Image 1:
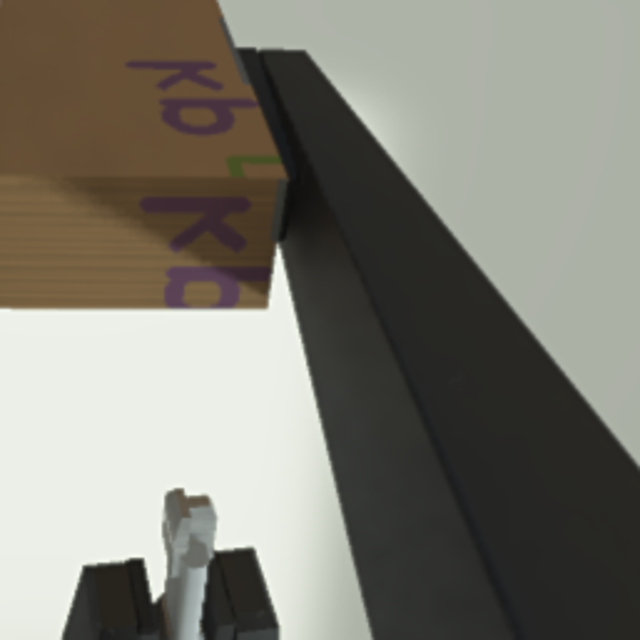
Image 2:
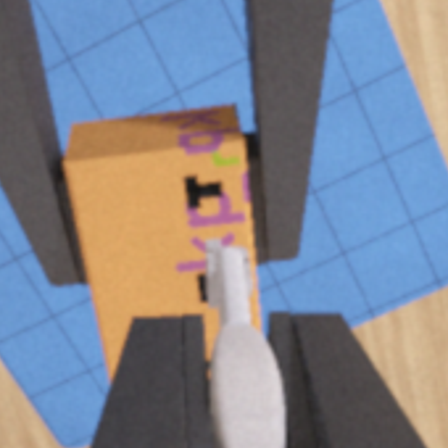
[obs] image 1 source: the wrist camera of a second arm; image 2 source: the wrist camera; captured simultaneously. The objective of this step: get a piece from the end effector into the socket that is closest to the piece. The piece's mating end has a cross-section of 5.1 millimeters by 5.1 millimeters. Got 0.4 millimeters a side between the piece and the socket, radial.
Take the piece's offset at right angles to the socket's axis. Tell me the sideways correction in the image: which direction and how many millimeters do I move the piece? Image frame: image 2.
Left, 2.2 mm
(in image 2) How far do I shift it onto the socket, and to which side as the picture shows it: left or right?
2.2 mm to the left
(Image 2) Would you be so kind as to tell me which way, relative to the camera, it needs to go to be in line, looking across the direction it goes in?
Away from the camera
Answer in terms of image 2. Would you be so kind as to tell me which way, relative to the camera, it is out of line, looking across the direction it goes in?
Toward the camera
